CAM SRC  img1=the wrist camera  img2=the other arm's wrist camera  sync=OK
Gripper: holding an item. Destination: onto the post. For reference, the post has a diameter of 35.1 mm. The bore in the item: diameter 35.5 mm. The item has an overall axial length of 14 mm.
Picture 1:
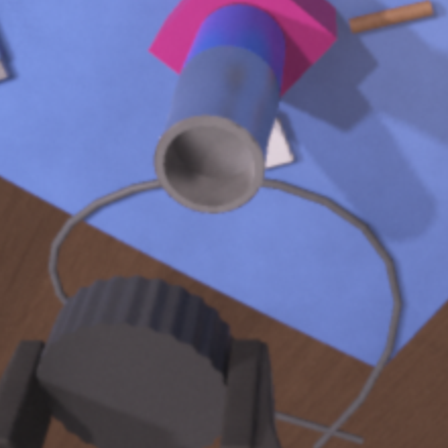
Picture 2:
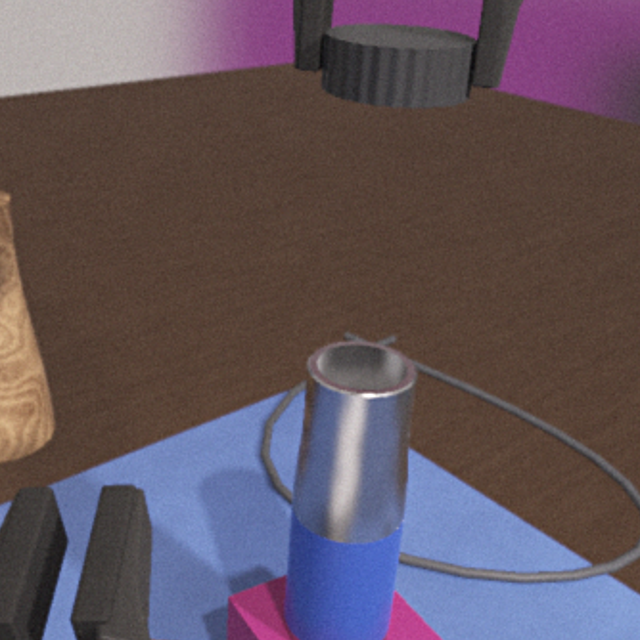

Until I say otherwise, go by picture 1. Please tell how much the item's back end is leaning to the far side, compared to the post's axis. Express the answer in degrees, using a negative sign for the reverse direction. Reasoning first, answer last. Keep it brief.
If it were straight, the item would be seen about 45° from end-on
It's seen about 45° from end-on
Its back end leans 45 - 45 = 0°
Final answer: 0
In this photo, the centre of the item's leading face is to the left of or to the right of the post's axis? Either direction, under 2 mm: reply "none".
Left
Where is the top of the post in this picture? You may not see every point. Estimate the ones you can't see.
(208, 167)
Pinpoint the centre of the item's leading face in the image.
(145, 349)
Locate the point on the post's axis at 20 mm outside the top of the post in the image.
(200, 201)
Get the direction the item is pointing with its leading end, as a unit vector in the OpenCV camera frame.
[0.03, -0.51, 0.86]
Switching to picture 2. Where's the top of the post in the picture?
(362, 366)
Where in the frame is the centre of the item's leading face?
(394, 90)
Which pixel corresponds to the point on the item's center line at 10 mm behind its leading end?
(398, 52)
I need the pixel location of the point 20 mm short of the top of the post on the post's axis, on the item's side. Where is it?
(367, 310)
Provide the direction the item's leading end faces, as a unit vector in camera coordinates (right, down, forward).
[-0.04, 0.90, 0.43]
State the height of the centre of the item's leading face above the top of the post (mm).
89.3
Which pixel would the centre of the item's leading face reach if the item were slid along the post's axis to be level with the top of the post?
(364, 376)
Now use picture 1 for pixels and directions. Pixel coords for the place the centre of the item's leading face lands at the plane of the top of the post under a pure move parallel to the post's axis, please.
(200, 150)
